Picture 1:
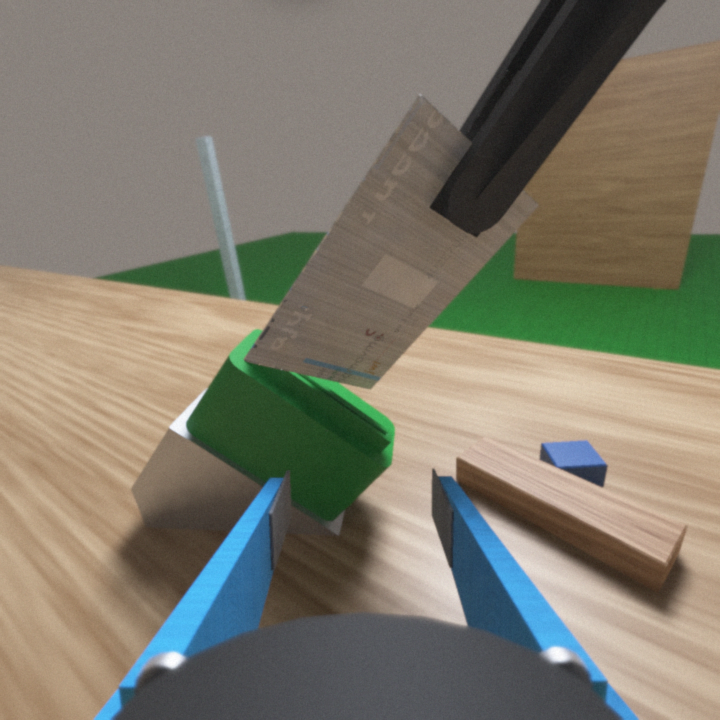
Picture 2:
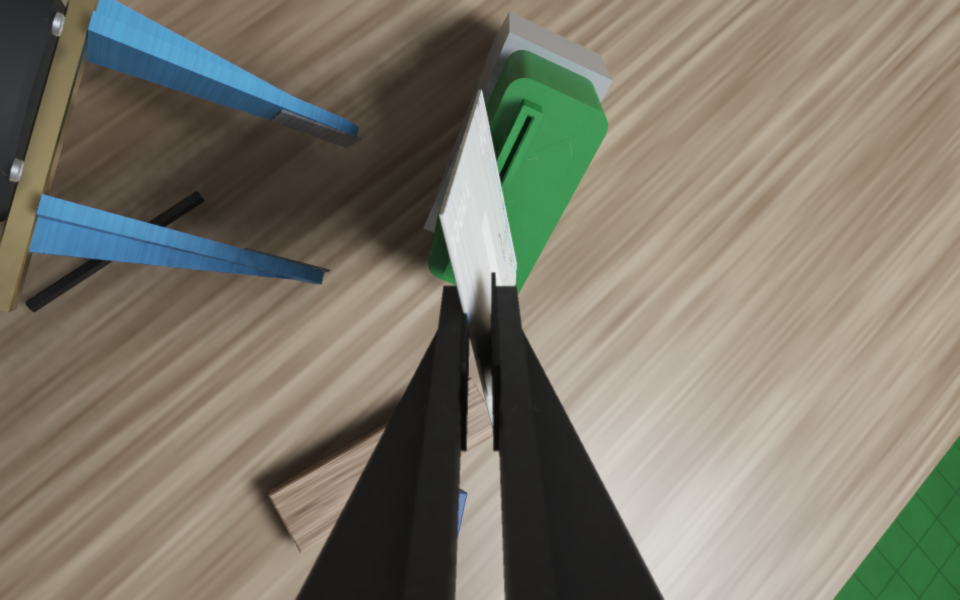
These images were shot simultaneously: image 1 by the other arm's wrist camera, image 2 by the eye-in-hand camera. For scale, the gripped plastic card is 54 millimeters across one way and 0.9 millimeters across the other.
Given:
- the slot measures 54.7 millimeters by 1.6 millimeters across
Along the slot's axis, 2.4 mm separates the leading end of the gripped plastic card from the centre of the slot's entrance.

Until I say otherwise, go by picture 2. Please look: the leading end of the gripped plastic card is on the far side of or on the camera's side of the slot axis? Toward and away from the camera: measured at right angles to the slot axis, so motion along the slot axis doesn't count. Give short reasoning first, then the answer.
Picture 2: tip at (498, 181), slot at (490, 199)
Picture 1: tip at (313, 376), slot at (326, 392)
Let g be the gap along the axis, d the offset away from picture 2's camera, and s the offset to the right in picture 2
s ≈ 2.3 mm
In picture 2 it looks -5.3 mm out along the axis: 0.39 g + 0.92 d - 0.01 s = -5.3
In picture 1 it looks 1.3 mm out along the axis: 0.86 g + 0.26 d + 0.44 s = 1.3
Solving: g = 2.4 mm, d = -6.7 mm
Answer: Camera's side
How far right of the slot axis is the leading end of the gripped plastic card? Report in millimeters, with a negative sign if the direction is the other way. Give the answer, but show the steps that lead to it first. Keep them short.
Tip at (498, 181), slot at (490, 199)
Gap along the axis ≈ 2.4 mm
Pushed straight in, it lands at (498, 178)
Its miss has a component of 7.9 px right
Scale that way ≈ 3.38 px/mm
Offset = 7.9 / 3.38 = 2.3 mm
Answer: 2.3
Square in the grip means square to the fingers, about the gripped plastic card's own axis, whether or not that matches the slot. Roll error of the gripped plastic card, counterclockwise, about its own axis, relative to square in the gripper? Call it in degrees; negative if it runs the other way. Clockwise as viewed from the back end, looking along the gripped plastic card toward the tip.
12
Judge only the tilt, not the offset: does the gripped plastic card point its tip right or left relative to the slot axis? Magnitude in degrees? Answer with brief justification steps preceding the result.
Tip at (498, 181)
50 mm back along its center line: (487, 259)
If it were straight, that would be at (496, 263)
The difference has a component of 9.5 px left
At about 4.35 px/mm, that's 9.5 / 4.35 = 2.2 mm
Its back end leans asin(2.2 / 50) = 3° that way, so its tip points right
Answer: Right, 3°
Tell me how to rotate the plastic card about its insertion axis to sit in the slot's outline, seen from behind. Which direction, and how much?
Clockwise, 35 degrees
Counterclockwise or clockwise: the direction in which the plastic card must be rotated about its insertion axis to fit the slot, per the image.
clockwise
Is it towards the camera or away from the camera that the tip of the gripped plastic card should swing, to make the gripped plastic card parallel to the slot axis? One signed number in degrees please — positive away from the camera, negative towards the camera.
-1
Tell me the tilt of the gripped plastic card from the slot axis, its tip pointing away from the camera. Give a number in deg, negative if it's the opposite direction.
1
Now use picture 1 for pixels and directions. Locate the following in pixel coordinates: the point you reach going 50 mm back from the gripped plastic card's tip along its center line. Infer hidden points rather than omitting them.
(402, 266)
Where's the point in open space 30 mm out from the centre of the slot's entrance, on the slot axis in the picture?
(376, 331)
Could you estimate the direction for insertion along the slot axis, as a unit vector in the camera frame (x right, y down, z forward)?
[-0.58, 0.70, 0.41]
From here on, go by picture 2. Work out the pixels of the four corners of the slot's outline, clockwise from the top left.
(526, 118), (531, 120), (458, 271), (453, 269)
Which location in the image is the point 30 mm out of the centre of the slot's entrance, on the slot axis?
(487, 245)
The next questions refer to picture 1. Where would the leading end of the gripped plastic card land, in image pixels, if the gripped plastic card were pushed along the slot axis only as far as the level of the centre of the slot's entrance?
(310, 381)
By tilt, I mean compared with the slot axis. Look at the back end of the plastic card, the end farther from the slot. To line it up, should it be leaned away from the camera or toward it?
Away
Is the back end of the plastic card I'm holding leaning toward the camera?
Yes.
